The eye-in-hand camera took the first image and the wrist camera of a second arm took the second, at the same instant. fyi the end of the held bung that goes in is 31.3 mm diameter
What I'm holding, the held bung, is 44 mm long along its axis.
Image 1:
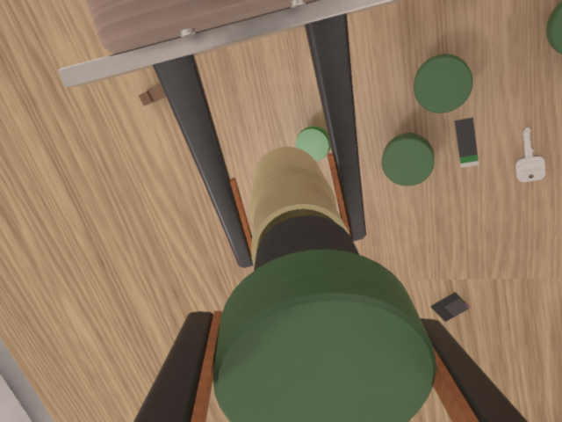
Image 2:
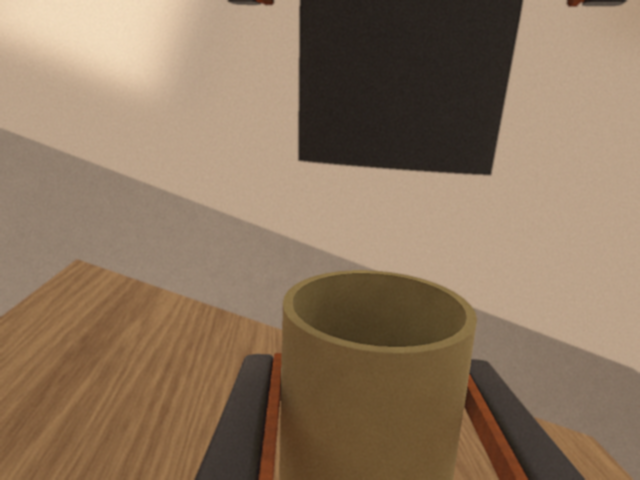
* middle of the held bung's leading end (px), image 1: (305, 260)
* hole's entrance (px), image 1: (301, 252)
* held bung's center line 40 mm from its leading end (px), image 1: (323, 369)
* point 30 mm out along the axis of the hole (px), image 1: (310, 293)
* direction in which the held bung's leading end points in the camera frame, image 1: [-0.04, -0.46, 0.89]
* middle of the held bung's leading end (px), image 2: (392, 168)
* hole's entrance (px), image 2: (378, 304)
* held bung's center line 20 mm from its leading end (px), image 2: (405, 30)
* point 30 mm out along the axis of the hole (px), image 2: (391, 138)
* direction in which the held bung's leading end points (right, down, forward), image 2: [-0.08, 0.99, 0.14]
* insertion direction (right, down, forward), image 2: [-0.04, 0.95, 0.30]
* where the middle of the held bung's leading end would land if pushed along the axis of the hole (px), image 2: (378, 325)
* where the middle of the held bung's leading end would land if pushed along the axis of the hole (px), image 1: (299, 228)
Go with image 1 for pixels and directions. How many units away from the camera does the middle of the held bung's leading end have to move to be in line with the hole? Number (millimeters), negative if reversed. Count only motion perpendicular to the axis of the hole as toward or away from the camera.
+9
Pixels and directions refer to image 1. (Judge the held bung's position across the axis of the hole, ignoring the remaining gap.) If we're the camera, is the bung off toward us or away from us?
toward us
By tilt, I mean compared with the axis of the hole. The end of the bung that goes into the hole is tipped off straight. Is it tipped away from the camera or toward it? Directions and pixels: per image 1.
toward
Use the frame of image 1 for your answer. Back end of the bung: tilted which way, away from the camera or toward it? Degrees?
Away from the camera, 10°
